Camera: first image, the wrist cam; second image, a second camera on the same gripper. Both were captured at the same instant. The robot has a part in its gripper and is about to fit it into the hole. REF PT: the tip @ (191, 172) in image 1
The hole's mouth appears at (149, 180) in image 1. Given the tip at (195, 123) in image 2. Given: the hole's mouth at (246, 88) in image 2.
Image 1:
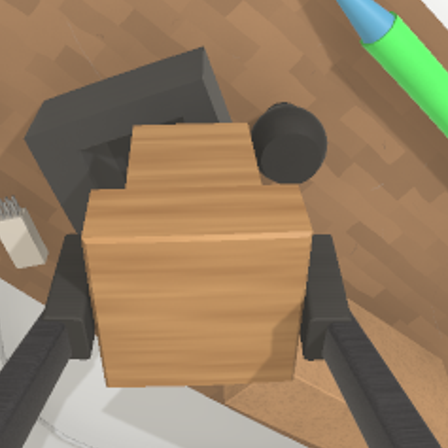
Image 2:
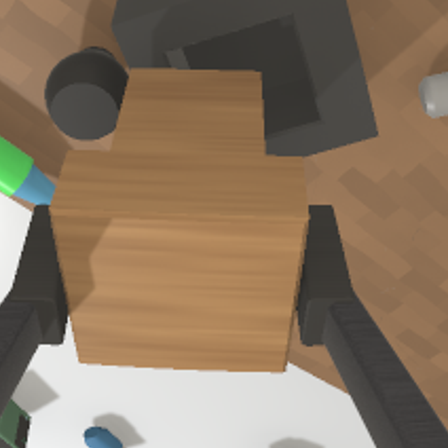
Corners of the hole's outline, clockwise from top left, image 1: (79, 151), (180, 119), (217, 207), (122, 233)
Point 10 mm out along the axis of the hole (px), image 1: (146, 195)
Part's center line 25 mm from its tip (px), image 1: (193, 214)
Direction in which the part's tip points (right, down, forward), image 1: [-0.05, -0.53, 0.85]
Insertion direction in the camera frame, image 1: [0.01, -0.55, 0.84]
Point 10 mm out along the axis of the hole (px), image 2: (248, 105)
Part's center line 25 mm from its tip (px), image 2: (191, 174)
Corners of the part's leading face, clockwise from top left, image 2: (131, 68), (261, 71), (254, 174), (137, 170)
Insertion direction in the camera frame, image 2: [-0.01, -0.57, 0.82]
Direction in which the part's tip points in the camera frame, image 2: [0.05, -0.59, 0.81]
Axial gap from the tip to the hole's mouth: 7.5 mm
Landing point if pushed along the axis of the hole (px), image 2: (195, 110)
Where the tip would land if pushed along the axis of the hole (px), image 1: (191, 161)

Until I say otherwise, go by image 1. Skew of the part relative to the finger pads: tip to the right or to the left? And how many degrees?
3 degrees left

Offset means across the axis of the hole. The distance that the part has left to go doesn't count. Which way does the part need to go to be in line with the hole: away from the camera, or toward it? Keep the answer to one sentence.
It needs to go away from the camera.

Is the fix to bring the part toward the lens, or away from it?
Away from the lens, 9.8 mm.

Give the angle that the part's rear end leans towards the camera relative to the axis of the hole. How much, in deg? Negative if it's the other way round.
2

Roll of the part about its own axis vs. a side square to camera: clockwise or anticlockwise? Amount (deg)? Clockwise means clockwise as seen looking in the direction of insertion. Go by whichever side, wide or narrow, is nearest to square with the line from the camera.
2 degrees clockwise

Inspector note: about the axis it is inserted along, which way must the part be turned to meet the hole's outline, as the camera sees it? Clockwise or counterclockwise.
counterclockwise

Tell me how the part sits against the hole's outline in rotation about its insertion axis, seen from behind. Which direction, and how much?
Clockwise, 19 degrees

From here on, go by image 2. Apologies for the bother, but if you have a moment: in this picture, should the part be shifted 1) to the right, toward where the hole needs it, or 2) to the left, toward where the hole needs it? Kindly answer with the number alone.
1

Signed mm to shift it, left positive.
-16.2 mm
